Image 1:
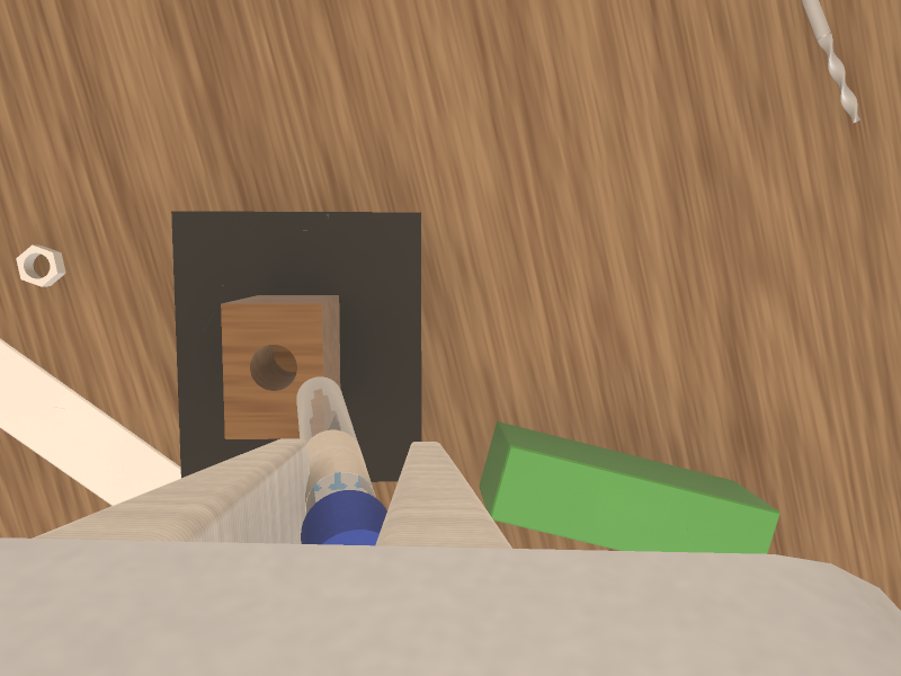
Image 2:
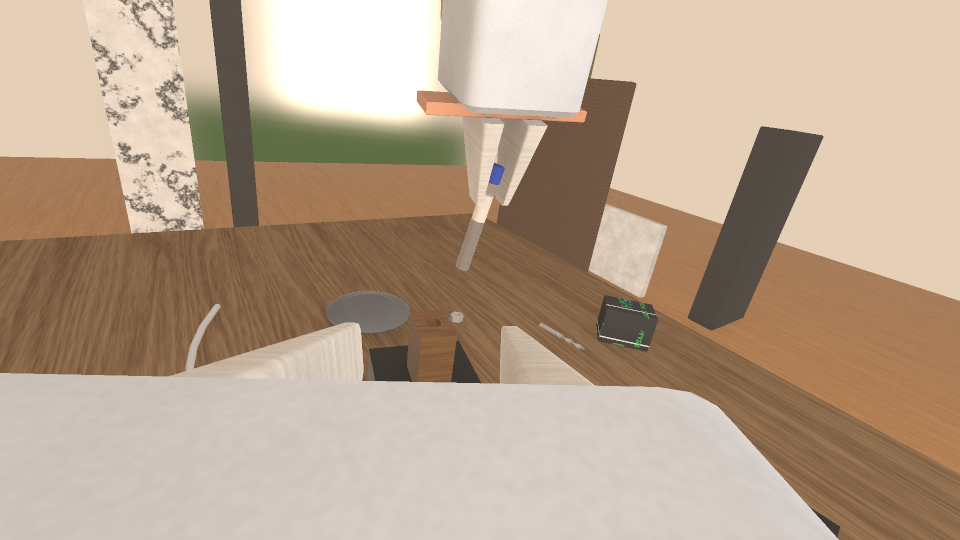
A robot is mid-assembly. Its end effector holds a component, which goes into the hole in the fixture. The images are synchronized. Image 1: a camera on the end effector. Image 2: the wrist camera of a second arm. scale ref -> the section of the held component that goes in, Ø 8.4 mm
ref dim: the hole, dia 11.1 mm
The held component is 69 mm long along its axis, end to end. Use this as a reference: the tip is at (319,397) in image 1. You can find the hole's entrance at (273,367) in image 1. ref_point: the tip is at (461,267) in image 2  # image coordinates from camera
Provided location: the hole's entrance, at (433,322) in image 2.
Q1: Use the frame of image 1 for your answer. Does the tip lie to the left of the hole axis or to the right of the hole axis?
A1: right
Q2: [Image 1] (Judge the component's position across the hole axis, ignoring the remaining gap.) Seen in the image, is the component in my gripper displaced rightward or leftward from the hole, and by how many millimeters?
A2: Rightward, 15 mm
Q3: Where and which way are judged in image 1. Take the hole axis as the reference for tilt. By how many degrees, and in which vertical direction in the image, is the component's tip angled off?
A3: 4.6° up
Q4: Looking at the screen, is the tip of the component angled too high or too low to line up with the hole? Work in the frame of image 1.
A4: Too high
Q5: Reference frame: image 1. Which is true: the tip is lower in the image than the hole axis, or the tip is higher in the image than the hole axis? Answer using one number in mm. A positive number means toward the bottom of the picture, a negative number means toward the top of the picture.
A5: 0
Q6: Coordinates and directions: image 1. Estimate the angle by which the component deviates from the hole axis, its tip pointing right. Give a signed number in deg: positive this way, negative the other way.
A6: -9.6
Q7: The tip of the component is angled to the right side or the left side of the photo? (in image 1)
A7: It is angled to the left side.
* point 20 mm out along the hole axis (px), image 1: (256,381)
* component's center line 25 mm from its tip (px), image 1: (327,439)
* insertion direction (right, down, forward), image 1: [-0.05, -0.10, 0.99]
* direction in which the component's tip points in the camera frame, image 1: [-0.22, -0.18, 0.96]
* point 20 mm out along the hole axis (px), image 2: (435,296)
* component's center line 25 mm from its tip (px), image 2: (473,232)
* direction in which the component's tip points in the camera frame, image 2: [-0.31, 0.86, 0.39]
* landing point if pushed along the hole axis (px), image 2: (455,320)
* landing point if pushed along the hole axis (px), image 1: (339,367)
